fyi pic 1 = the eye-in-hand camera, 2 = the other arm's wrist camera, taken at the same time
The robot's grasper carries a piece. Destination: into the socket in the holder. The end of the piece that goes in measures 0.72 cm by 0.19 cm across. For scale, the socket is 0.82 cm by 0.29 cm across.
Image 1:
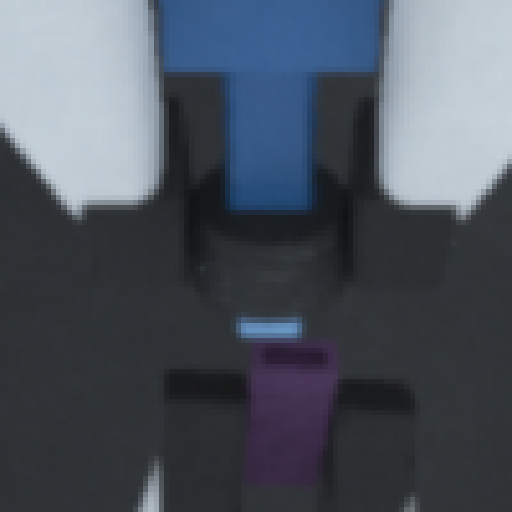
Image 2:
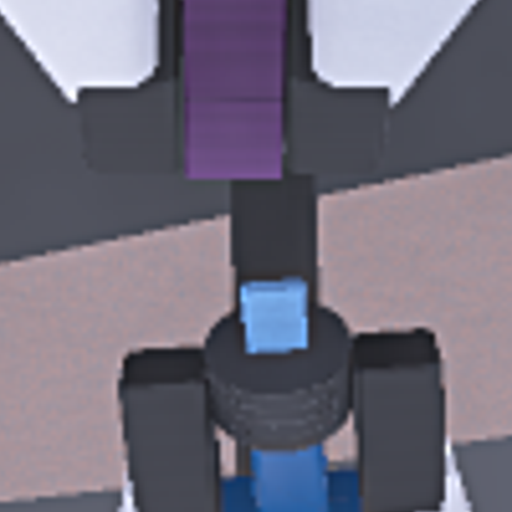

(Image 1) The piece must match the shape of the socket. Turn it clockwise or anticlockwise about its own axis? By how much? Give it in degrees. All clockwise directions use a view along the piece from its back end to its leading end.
Unclear from this view: somewhere between 24 degrees clockwise and 4 degrees anticlockwise. I'd look again from closer, or from another side.

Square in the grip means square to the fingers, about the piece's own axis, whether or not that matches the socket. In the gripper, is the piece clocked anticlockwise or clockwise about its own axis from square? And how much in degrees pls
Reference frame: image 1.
Hard to tell from this view: probably between 24 degrees clockwise and 4 degrees anticlockwise. I'd look again from closer, or from another side.

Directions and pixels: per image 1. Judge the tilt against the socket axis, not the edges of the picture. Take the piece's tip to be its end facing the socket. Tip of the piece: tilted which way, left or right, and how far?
5° to the right

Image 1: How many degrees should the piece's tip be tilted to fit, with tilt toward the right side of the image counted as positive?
-5°

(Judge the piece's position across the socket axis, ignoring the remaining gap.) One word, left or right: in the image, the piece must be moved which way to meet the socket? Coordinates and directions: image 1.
right

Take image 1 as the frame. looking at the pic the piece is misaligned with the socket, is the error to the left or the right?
to the left

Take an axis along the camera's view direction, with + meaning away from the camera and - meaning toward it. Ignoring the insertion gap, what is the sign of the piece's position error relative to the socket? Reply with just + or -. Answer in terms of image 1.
-

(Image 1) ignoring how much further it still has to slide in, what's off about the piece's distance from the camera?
it's too close

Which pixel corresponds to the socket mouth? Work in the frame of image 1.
[294, 355]

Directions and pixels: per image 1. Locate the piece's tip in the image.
[269, 330]

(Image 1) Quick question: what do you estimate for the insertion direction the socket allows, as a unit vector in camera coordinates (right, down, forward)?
[-0.07, 0.68, 0.73]

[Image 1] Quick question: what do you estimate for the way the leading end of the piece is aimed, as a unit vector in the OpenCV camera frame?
[0.01, 0.72, 0.70]

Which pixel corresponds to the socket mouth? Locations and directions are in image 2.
[233, 165]

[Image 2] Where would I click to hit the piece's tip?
[272, 286]

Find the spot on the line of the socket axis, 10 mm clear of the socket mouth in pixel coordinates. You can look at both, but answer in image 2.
[233, 235]

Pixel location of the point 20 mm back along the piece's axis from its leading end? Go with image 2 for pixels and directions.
[283, 406]

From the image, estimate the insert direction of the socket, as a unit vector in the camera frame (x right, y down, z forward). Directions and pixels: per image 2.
[0.00, -0.81, -0.59]

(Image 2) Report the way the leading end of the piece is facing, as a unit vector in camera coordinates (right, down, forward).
[-0.09, -0.78, -0.63]

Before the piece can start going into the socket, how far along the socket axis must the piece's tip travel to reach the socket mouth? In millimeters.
12.0 mm

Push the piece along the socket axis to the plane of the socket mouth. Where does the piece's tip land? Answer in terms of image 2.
[273, 201]

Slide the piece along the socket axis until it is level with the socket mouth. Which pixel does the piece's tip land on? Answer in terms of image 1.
[260, 397]

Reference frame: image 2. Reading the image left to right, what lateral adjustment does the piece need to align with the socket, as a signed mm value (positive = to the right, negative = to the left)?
-4.5 mm
